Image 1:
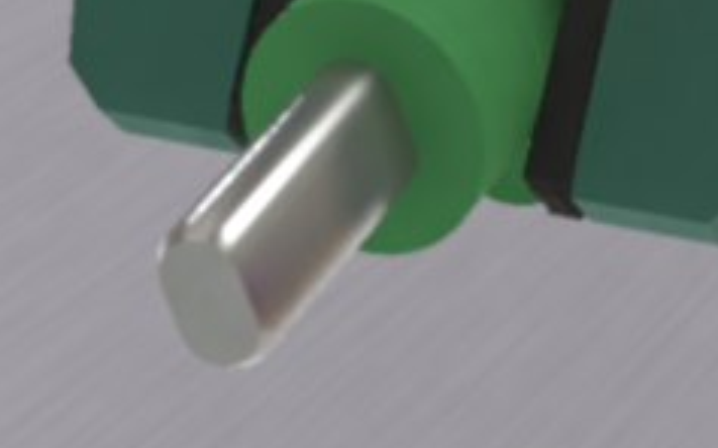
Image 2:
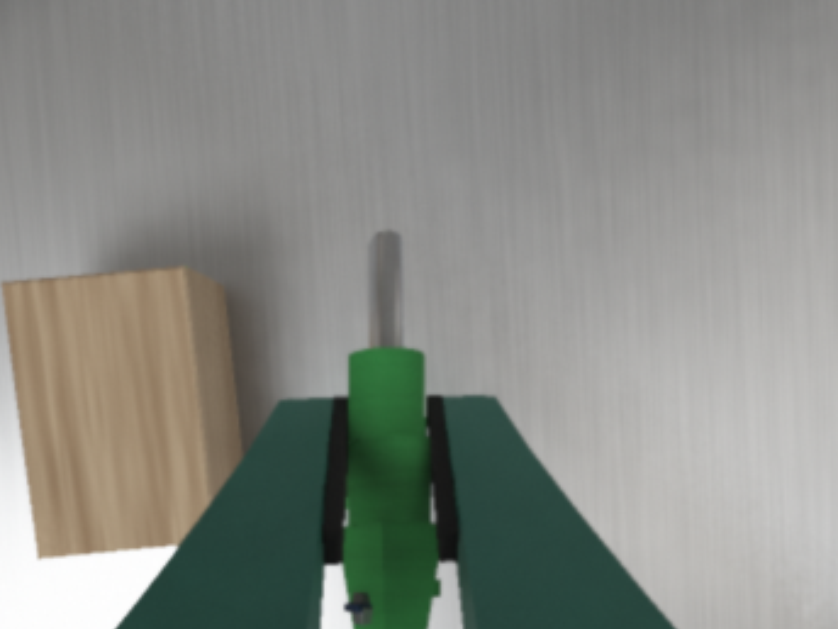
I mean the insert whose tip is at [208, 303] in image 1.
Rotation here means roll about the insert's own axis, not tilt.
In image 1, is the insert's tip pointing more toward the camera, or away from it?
Toward
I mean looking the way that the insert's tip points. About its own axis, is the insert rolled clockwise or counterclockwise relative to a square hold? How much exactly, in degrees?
Clockwise, 25°
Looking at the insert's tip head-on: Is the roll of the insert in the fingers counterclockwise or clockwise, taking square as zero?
Counterclockwise
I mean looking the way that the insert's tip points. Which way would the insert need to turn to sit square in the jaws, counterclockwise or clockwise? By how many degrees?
Counterclockwise, 25°
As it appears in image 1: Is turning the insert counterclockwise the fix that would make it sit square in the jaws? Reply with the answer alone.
No
